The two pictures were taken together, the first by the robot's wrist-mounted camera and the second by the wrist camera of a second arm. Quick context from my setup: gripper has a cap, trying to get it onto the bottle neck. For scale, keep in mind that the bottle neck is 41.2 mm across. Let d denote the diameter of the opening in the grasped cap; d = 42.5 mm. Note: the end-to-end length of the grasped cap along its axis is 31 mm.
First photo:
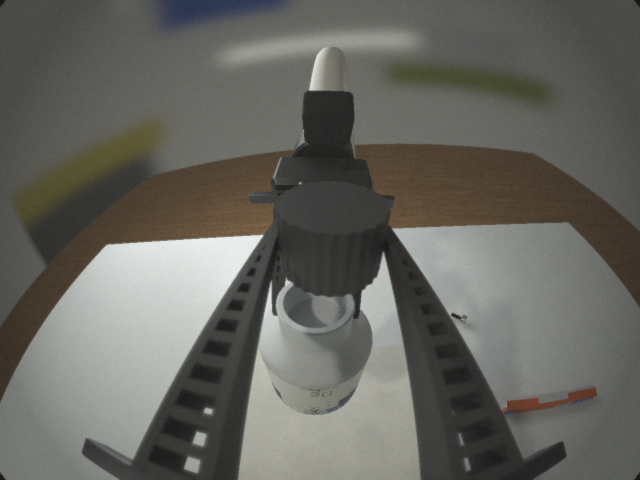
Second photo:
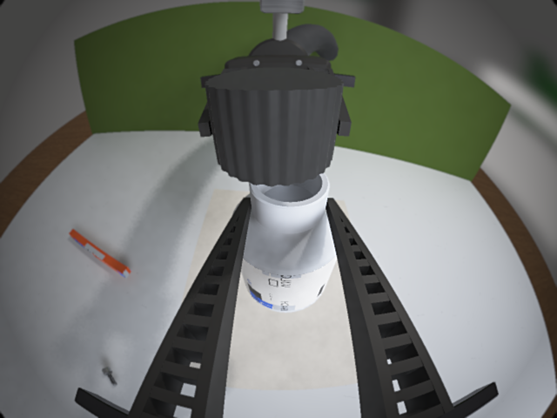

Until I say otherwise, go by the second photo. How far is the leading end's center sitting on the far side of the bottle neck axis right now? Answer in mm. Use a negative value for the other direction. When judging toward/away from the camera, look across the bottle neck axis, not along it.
-8.2
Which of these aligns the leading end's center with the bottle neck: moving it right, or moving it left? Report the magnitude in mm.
right, 6.8 mm
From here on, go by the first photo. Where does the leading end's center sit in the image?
(330, 260)
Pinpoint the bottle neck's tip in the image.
(315, 301)
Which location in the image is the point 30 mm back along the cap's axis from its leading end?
(332, 204)
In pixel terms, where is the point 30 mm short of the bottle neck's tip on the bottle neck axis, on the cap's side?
(315, 257)
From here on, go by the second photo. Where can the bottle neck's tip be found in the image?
(289, 179)
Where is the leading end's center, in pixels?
(274, 150)
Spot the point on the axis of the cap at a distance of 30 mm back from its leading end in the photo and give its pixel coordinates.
(274, 78)
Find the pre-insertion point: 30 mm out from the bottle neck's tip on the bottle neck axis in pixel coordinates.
(291, 124)
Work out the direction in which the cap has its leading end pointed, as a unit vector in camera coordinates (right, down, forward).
[0.00, 0.70, 0.71]
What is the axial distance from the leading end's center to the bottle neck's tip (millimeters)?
21.5 mm
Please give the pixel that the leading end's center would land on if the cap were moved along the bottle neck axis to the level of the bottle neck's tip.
(275, 189)
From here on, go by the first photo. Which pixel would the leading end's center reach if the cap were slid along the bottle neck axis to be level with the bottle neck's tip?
(328, 290)
